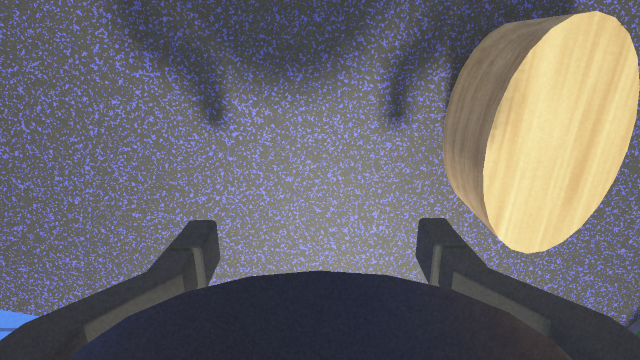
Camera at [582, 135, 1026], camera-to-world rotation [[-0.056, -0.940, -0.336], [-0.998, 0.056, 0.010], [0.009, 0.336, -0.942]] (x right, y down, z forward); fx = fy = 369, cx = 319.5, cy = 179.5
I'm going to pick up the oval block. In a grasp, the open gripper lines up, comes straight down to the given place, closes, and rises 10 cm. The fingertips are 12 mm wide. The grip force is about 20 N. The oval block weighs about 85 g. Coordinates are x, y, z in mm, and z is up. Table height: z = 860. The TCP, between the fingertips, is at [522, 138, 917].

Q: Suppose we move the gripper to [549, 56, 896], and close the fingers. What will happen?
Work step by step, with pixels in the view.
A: Open fingertips: [449, 133] and [631, 131]
Their height above the table: 36 mm
Way in: clear.
The fingers overlap it by 8 mm from their tips.
Width at the pads: 48 mm
Once gripped, the pads press on it head-on.
Weight: about 85 g
Center of mass: [523, 132], 3 mm horizontally from the middle of where it's gripped
The pads can hold that.
Answer: It's held firmly, and lifts cleanly.

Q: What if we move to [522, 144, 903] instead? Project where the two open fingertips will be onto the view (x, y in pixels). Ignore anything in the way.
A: [213, 222] and [391, 220]

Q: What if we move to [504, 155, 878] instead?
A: [208, 236] and [356, 235]

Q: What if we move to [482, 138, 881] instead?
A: [250, 279] and [394, 278]

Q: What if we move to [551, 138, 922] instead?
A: [200, 162] and [423, 160]

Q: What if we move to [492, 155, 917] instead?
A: [185, 317] and [368, 315]

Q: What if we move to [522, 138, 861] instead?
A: [248, 182] and [386, 181]
